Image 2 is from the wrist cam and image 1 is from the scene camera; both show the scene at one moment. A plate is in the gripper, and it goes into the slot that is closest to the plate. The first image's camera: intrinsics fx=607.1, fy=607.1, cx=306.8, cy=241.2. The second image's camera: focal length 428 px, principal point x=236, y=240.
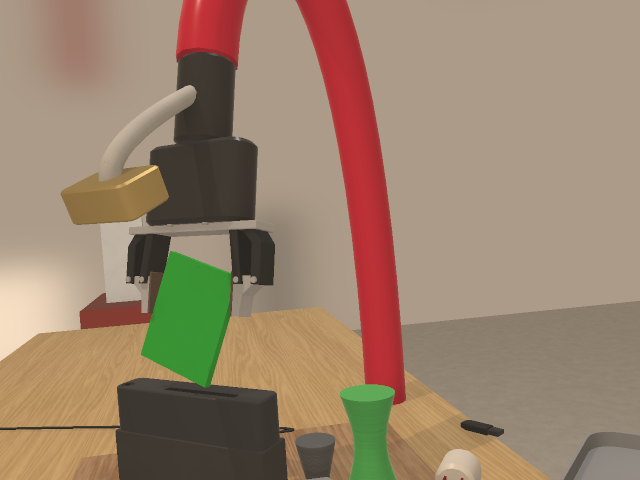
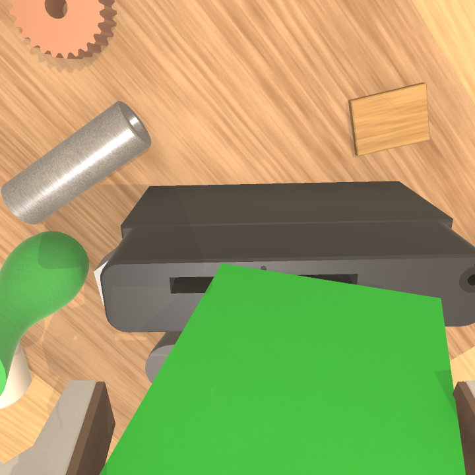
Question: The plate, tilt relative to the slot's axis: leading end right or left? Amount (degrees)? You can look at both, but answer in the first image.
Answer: 20° left

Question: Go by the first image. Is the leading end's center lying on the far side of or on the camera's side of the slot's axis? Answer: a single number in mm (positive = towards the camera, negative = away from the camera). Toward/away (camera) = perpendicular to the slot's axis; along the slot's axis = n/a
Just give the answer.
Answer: -5.7

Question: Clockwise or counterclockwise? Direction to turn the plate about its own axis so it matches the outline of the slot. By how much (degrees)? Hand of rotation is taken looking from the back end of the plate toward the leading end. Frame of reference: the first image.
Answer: 1° counterclockwise
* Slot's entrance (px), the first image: x=200, y=392
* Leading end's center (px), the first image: x=174, y=370
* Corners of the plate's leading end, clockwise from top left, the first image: x=140, y=354, x=146, y=354, x=209, y=386, x=204, y=387
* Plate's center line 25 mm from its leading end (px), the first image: x=183, y=339
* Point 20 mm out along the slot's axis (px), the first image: x=198, y=366
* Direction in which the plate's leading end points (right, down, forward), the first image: [-0.28, 0.96, 0.05]
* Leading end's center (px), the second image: x=323, y=287
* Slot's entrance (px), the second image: x=263, y=283
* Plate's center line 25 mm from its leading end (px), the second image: x=310, y=343
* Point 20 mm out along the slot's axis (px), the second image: x=267, y=313
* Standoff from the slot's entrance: 17.7 mm
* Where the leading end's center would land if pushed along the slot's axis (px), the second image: x=313, y=263
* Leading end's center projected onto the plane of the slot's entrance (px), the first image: x=175, y=393
